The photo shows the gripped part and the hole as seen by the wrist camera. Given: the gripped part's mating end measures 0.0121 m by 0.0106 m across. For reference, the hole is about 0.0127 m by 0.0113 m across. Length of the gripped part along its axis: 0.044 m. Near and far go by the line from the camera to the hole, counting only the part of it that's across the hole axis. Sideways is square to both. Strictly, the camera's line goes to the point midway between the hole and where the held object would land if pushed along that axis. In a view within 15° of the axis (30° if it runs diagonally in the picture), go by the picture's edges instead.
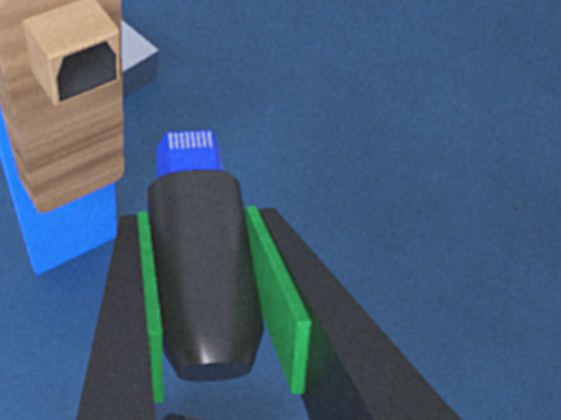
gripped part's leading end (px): (187, 147)
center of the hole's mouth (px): (86, 70)
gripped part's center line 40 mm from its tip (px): (211, 346)
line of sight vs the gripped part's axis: 53°
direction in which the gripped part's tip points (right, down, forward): [-0.06, -0.84, 0.55]
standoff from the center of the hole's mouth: 24.5 mm
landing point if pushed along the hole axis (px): (126, 67)
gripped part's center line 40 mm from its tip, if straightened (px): (315, 316)
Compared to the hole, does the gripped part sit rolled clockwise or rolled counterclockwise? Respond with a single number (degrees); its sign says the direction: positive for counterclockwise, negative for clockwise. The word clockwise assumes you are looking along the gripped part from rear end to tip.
1
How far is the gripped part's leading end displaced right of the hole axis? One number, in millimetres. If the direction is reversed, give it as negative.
7.0
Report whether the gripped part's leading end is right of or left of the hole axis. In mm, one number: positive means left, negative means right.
-7.0
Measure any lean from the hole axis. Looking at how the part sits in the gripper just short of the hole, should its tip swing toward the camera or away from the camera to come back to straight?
Its tip should swing 11° toward the camera.
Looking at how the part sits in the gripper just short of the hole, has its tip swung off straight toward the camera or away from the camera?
Its tip has swung 11° away from the camera.
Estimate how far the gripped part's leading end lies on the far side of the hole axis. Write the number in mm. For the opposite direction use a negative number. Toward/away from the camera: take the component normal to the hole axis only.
7.2
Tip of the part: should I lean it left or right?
Left.
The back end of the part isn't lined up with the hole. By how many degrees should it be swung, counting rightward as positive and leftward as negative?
+24°
